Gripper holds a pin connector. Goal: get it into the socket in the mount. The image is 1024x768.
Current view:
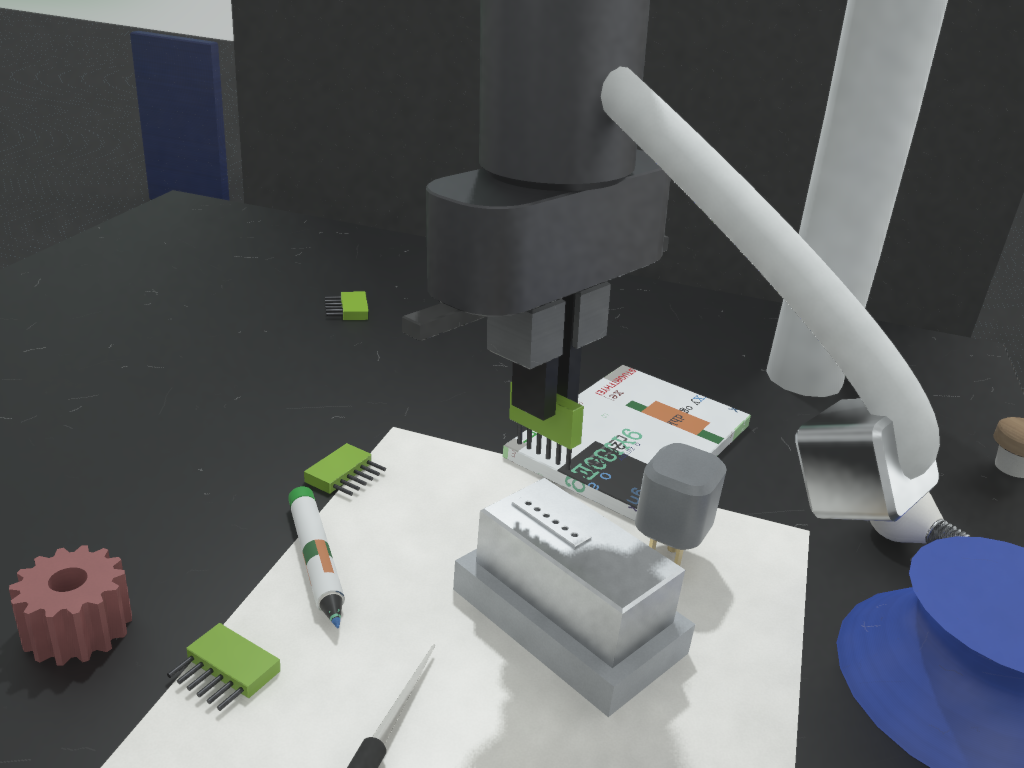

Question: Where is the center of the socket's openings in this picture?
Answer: (550, 518)
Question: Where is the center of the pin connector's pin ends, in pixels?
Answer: (543, 455)
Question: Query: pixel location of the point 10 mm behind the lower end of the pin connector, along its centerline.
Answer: (544, 433)
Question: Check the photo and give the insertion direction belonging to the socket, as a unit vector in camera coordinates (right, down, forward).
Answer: [-0.08, 0.87, 0.49]
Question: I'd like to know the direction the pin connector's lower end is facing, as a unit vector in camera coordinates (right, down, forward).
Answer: [-0.03, 0.89, 0.46]
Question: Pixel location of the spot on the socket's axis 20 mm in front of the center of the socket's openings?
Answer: (556, 477)
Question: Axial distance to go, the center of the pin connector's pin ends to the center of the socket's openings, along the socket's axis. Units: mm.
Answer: 26.1 mm
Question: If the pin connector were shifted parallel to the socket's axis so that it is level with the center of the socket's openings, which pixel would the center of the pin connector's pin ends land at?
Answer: (536, 509)
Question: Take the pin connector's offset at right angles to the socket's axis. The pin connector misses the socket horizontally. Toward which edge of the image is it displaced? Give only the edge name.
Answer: left
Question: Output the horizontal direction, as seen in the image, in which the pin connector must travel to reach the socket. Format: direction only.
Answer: right
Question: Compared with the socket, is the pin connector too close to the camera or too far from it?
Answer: Too far
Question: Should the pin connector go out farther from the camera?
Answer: No
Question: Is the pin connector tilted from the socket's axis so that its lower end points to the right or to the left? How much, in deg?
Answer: right, 3°
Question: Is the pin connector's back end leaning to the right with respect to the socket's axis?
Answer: no
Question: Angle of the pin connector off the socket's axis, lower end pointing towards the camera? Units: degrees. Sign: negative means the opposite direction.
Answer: 2
